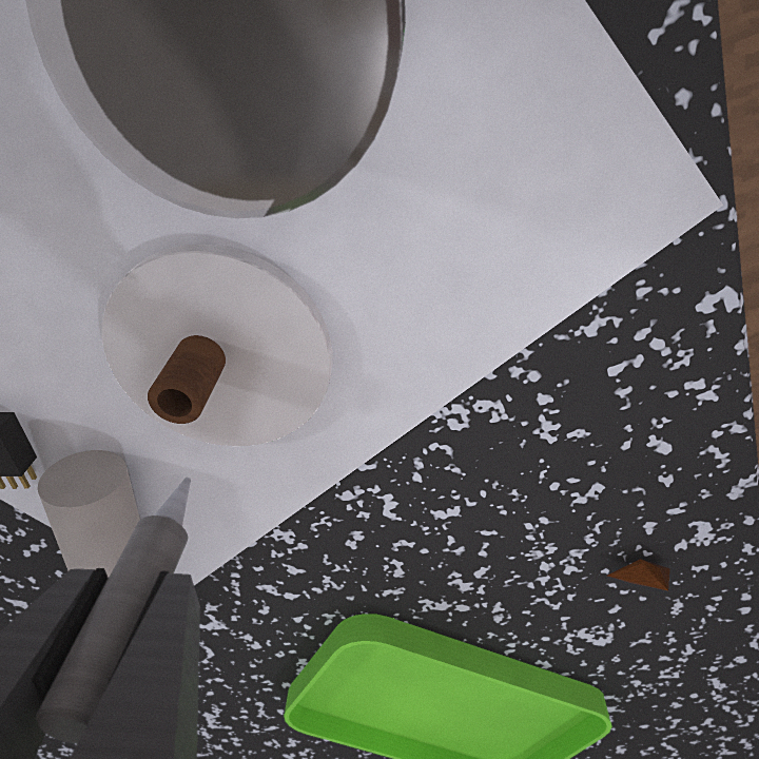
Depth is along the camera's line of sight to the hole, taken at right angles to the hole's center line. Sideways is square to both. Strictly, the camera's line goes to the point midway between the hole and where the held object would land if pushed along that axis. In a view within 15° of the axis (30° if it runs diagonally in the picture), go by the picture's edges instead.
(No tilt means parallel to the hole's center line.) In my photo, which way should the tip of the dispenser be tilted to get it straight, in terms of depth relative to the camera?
Away from the camera

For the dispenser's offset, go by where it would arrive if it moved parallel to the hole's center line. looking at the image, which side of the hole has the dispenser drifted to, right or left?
right

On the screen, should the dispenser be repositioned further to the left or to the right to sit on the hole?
It should be repositioned further to the left.

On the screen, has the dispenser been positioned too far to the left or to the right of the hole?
It has been positioned too far to the right.
